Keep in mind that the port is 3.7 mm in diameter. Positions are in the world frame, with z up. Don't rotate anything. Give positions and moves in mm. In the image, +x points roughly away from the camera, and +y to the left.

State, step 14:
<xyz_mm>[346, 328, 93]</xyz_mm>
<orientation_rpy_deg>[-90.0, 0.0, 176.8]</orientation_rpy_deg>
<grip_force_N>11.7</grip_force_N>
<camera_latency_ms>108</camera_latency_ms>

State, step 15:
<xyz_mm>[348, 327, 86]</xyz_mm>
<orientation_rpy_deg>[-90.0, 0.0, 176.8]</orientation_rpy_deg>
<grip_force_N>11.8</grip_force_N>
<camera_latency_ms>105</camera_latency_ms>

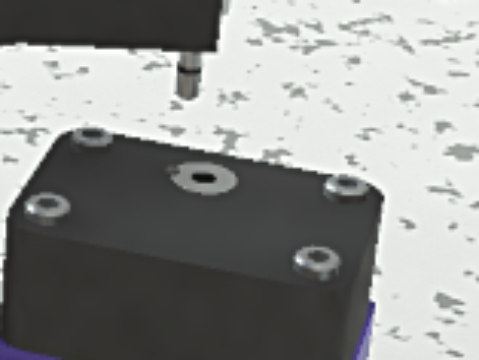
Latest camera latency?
105 ms

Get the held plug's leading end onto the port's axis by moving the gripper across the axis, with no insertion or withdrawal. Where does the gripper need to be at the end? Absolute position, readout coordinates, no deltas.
[348, 323, 86]

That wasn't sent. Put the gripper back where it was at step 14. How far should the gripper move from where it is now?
[-2, 1, 7]
